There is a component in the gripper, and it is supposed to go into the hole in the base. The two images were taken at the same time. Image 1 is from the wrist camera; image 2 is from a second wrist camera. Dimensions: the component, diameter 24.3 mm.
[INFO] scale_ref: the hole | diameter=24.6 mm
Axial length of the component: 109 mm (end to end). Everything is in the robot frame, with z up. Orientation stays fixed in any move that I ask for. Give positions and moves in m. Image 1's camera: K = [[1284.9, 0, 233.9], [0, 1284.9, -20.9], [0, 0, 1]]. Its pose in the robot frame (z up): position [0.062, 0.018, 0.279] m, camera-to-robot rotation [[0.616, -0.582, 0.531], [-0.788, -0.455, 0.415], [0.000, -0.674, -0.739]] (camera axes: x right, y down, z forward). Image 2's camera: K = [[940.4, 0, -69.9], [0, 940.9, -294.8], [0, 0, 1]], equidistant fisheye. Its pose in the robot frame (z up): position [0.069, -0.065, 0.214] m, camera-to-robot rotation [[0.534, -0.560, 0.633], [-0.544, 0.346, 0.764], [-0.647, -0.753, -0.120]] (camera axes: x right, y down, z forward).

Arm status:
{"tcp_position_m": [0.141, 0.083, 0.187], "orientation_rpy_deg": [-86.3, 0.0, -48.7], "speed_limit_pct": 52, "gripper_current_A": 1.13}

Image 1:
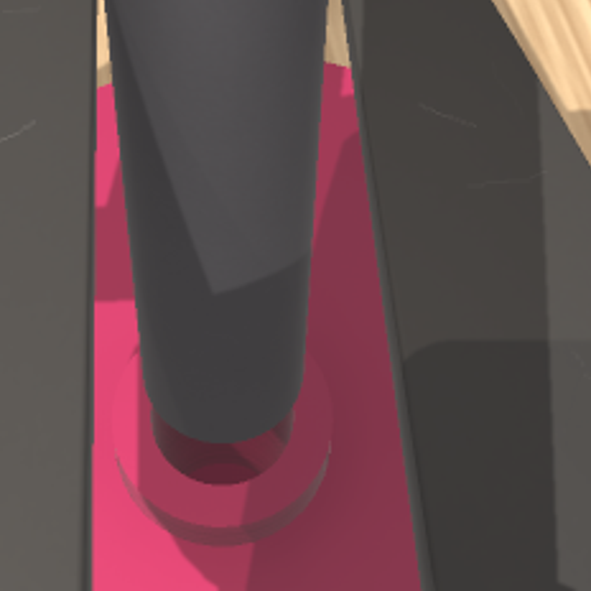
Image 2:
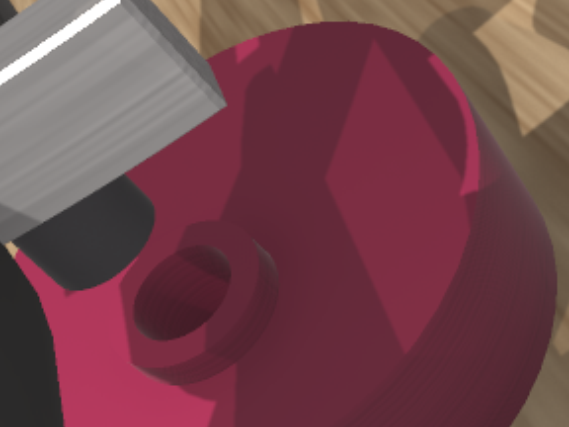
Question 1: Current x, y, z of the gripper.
[0.141, 0.083, 0.187]
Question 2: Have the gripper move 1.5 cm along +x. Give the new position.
[0.156, 0.083, 0.187]
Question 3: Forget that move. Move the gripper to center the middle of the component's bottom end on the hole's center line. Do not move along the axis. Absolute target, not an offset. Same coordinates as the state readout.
[0.146, 0.087, 0.187]
